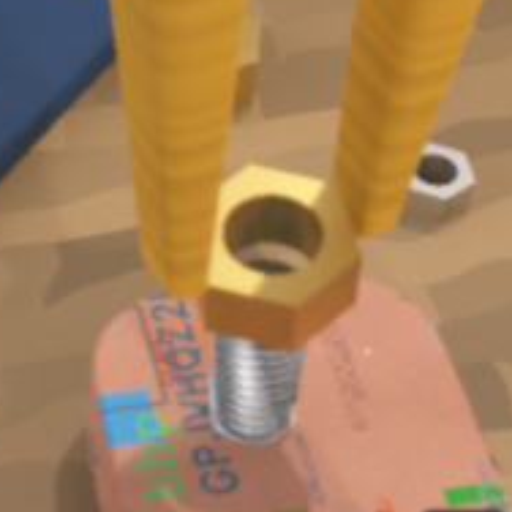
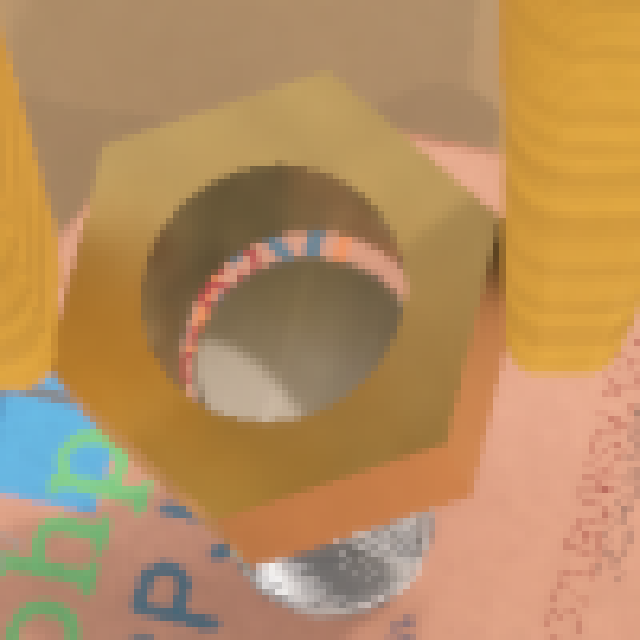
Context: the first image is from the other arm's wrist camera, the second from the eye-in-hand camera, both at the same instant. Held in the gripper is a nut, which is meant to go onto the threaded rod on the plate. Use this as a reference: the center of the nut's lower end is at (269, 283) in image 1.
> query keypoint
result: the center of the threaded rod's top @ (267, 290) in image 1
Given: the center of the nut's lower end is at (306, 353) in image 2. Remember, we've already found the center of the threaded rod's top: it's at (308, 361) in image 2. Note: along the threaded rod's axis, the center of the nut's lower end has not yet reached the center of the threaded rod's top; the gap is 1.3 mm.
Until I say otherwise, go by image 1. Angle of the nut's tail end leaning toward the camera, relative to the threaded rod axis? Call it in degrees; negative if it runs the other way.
7

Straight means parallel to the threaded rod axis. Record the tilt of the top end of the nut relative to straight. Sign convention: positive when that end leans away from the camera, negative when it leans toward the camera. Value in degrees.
-7°

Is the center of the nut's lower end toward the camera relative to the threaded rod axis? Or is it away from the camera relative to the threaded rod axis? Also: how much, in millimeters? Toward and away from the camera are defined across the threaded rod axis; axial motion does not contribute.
0.1 mm toward
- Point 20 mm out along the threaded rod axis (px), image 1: (287, 152)
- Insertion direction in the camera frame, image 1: [-0.02, 0.71, 0.70]
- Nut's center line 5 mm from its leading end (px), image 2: (287, 317)
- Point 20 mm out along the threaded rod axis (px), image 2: (281, 165)
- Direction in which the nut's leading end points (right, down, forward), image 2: [0.13, 0.28, 0.95]
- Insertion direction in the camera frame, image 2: [0.02, 0.36, 0.93]
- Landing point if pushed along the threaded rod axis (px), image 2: (308, 364)
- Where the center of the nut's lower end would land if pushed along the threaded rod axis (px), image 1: (268, 291)

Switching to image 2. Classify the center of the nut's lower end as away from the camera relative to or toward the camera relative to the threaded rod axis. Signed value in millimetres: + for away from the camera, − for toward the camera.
-0.1
